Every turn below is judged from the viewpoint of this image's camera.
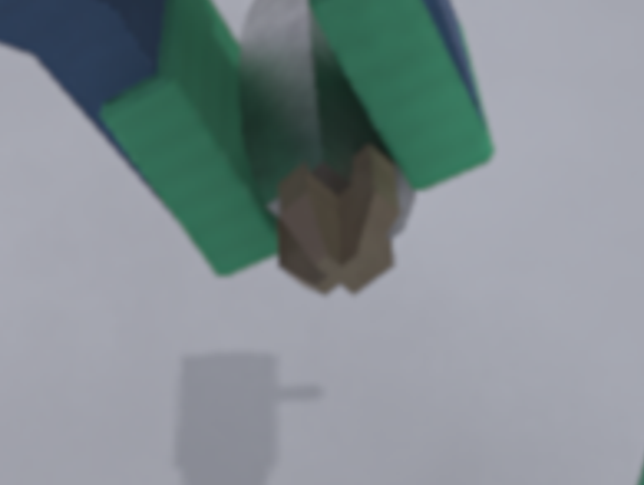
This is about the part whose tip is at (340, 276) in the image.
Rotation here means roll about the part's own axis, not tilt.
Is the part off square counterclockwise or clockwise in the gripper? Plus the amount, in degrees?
counterclockwise, 17°
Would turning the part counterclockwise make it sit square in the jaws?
no
